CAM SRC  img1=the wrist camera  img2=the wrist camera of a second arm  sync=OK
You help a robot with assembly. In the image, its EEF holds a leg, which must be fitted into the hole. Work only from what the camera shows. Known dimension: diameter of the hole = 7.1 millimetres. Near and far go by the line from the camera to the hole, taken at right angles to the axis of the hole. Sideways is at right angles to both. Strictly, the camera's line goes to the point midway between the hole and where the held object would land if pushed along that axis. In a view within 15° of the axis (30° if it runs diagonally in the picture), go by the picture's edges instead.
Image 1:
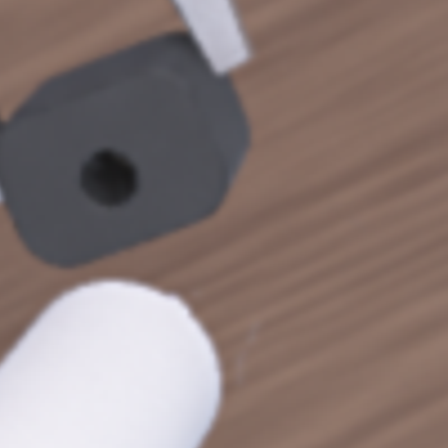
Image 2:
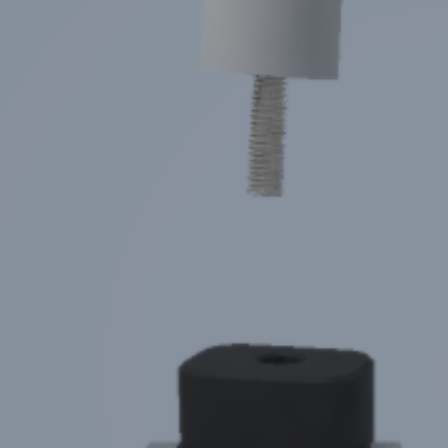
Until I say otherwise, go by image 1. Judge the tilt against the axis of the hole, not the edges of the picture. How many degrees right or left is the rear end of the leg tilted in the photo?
4° left.

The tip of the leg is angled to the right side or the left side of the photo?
It is angled to the right side.

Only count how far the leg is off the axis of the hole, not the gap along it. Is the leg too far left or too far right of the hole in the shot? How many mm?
Right, 14 mm

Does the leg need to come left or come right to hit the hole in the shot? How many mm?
Left, 14 mm

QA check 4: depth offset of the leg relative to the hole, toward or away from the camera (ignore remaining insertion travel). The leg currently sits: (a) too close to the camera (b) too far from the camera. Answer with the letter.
b

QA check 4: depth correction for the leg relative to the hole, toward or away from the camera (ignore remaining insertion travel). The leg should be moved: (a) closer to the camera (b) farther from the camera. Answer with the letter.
a

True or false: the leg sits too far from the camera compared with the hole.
True

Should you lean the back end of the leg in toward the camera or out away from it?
toward

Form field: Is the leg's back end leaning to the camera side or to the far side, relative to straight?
The back end leans 2° to the far side.

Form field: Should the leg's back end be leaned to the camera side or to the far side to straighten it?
The back end should be leaned 2° to the camera side.
